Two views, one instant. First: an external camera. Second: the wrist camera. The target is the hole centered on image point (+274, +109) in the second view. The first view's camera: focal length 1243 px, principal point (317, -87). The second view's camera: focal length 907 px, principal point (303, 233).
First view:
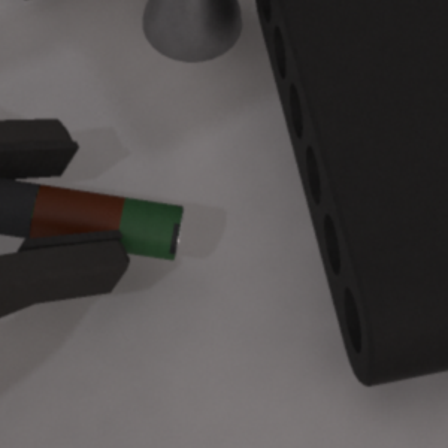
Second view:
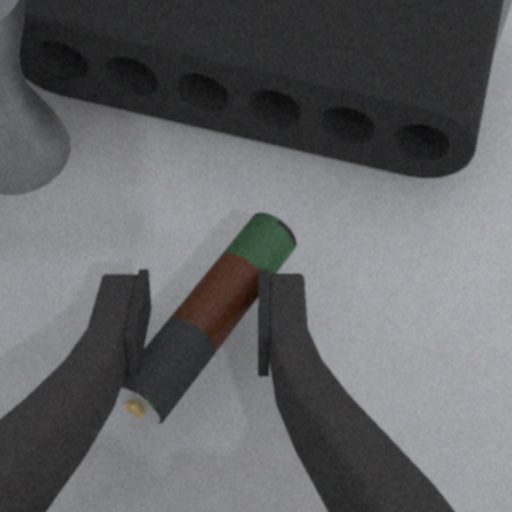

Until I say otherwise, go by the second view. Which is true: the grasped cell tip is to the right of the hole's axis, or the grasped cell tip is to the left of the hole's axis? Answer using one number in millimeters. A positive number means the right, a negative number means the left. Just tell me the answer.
7.7
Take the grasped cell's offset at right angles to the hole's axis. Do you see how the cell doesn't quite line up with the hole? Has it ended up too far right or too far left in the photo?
It's ended up too far right.
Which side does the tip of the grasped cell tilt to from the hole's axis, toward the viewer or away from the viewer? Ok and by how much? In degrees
Away, 2°
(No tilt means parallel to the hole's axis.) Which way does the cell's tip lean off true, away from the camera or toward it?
Away
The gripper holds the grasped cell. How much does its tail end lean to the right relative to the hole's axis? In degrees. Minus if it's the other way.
-18
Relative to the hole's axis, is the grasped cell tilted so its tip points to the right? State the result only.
Yes
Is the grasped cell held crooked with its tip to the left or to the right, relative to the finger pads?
Right
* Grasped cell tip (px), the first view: (180, 233)
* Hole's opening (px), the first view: (313, 174)
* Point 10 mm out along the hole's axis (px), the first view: (265, 182)
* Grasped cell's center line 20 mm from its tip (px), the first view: (77, 217)
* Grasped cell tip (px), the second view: (275, 231)
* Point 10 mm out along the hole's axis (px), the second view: (262, 146)
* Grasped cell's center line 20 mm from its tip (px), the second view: (217, 304)
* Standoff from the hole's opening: 28.6 mm
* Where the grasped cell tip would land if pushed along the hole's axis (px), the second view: (309, 118)
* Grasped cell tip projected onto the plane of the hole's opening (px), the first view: (322, 209)
